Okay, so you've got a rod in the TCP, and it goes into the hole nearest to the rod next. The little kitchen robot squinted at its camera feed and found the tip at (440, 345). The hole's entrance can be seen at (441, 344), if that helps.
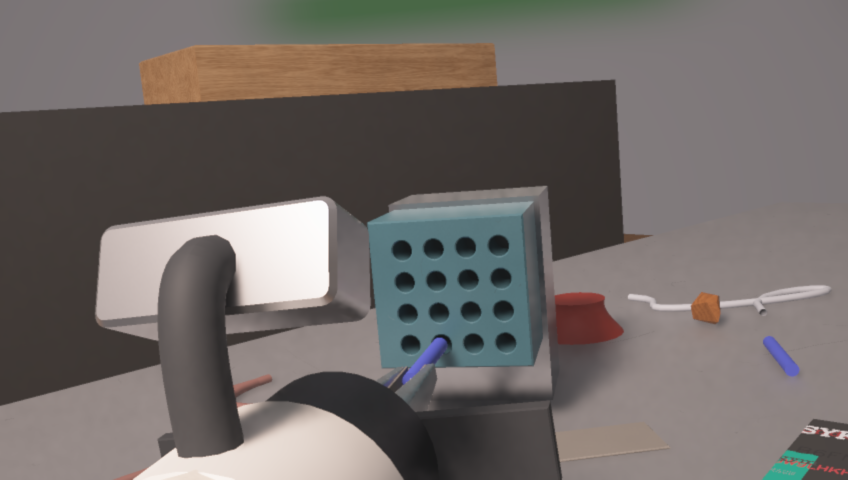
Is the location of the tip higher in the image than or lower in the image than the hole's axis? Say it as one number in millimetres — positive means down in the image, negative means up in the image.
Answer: -0.8
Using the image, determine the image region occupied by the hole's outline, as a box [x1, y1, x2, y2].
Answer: [431, 334, 451, 354]
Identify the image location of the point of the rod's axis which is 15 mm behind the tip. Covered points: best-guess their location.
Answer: (432, 354)
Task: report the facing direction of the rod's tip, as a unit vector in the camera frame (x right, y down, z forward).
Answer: [0.24, -0.15, 0.96]
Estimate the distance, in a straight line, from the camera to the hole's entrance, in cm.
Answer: 37.3 cm
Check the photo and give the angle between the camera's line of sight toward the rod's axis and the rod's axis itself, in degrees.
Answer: 20
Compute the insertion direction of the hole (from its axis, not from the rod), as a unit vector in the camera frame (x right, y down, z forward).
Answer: [0.23, -0.16, 0.96]
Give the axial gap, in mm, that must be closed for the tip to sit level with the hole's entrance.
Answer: 3.7 mm
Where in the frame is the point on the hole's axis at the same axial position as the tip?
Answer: (440, 346)
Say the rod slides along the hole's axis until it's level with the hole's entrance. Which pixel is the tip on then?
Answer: (441, 342)
